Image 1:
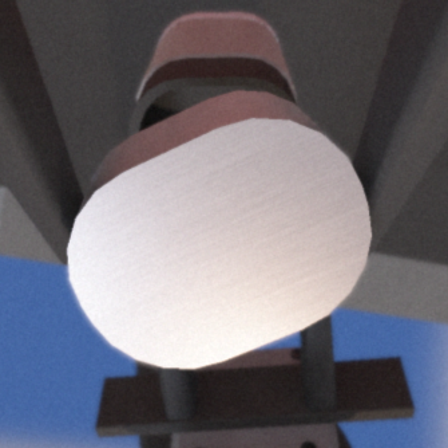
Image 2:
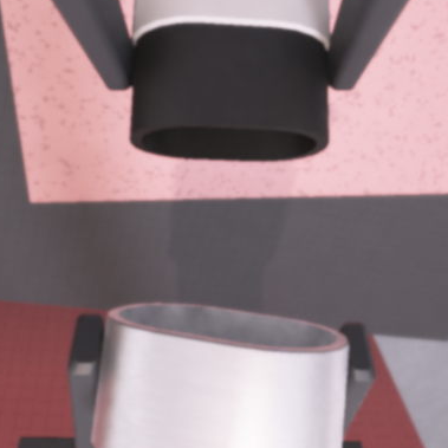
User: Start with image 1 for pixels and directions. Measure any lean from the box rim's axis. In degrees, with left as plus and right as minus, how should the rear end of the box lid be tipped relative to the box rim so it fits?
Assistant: +4°
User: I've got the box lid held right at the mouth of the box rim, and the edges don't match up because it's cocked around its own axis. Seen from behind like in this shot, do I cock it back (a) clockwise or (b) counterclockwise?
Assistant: a
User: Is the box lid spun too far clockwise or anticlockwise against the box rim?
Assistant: anticlockwise
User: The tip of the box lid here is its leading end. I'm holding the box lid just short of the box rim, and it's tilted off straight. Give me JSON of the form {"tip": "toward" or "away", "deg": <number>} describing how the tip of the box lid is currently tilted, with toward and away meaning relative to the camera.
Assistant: {"tip": "away", "deg": 5}
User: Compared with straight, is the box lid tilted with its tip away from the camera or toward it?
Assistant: It's tilted with its tip away from the camera.
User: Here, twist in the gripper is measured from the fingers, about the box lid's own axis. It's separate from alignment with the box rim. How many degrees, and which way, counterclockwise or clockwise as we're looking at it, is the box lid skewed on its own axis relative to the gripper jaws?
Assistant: 23 degrees counterclockwise
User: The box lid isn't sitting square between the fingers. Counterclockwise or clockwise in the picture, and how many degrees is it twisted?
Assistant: Counterclockwise, 23°
